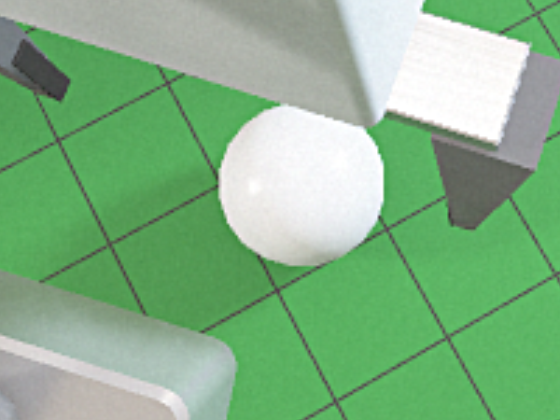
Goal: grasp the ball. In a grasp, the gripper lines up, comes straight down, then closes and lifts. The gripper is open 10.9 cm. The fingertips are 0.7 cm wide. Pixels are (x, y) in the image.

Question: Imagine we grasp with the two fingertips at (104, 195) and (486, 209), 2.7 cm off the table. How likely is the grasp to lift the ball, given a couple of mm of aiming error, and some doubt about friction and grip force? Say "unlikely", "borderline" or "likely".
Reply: likely
